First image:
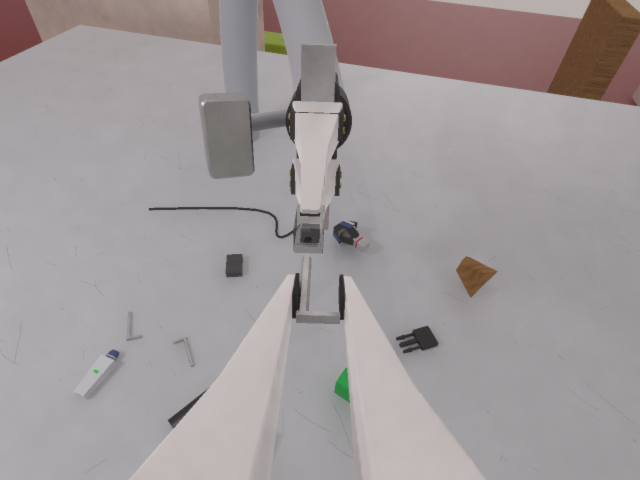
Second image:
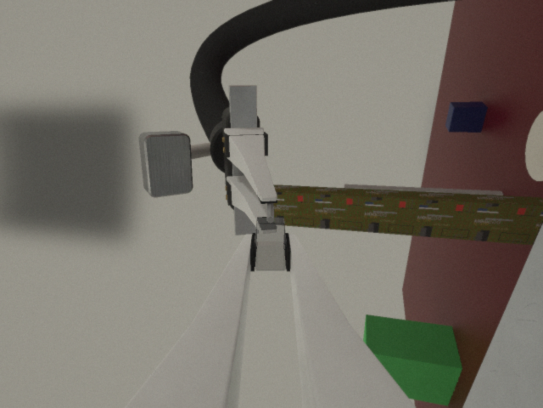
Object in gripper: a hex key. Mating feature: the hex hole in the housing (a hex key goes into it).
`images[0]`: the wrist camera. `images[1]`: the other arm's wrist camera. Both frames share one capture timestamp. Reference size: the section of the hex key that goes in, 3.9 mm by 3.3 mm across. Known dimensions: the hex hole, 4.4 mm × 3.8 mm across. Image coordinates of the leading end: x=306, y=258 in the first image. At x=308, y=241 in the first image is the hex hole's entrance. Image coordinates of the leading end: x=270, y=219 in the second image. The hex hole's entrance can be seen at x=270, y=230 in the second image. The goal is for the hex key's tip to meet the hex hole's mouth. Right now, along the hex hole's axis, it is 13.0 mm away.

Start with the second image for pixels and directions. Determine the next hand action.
It's lined up and straight, so push it straight in.
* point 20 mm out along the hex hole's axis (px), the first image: x=306, y=268
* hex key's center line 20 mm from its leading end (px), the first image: x=304, y=290
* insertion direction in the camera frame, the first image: [0.02, -0.52, 0.85]
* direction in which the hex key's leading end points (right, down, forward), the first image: [0.02, -0.52, 0.85]
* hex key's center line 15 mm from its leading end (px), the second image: x=270, y=208
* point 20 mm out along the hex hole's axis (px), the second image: x=270, y=214
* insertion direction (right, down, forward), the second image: [0.00, 0.35, -0.94]
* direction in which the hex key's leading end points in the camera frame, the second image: [0.00, 0.35, -0.94]
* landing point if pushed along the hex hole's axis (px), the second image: x=270, y=230
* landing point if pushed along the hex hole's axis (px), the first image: x=308, y=241
